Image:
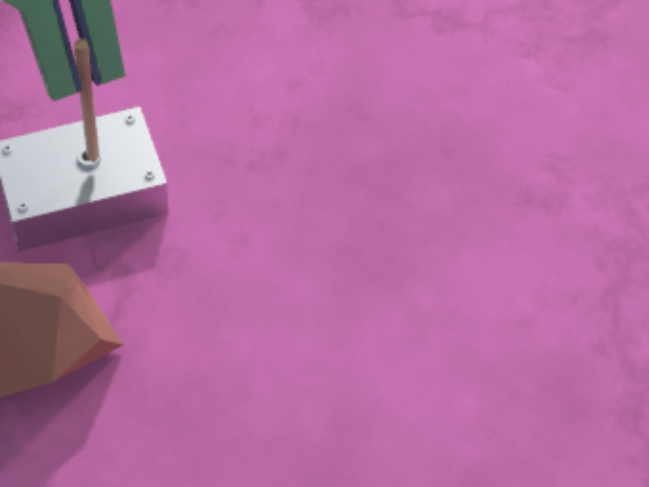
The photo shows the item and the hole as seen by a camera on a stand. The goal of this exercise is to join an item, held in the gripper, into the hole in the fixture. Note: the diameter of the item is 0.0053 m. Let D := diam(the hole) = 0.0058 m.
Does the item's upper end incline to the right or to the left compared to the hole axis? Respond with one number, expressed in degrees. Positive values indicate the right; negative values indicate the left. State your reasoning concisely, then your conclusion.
Leading end at (93, 159)
50 mm back along its center line: (84, 77)
If it were straight, that would be at (83, 79)
The difference has a component of 0.9 px to the right
At about 2.62 px/mm, that's 0.9 / 2.62 = 0.3 mm
Its upper end leans asin(0.3 / 50) = 0° that way
Final answer: 0
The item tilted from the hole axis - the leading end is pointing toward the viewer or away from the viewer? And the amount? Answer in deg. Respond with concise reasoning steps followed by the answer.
If it were straight, the item would be seen about 38° from end-on
It's seen about 39° from end-on
Its upper end leans 39 - 38 = 1° away from the viewer, so its leading end points toward the viewer
Final answer: toward, 1°
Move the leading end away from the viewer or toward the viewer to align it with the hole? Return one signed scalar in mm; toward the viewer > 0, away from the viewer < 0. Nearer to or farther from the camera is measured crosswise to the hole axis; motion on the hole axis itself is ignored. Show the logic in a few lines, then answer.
Leading end at (93, 159), hole at (88, 155)
Gap along the axis ≈ 2.3 mm
Pushed straight in, it lands at (94, 163)
Its miss has a component of 8.2 px toward the viewer
Scale that way ≈ 1.95 px/mm
Offset = 8.2 / 1.95 = 4.2 mm
Final answer: -4.2
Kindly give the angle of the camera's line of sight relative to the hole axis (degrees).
38°
